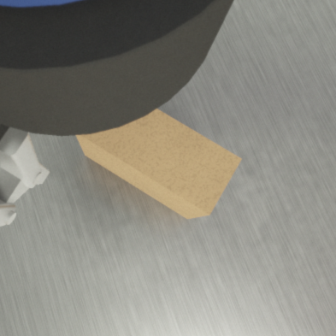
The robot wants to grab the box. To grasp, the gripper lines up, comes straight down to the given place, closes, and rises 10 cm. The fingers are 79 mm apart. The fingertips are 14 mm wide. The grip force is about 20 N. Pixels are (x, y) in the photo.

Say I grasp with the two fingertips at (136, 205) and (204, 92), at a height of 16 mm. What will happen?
It's held firmly, and lifts cleanly.
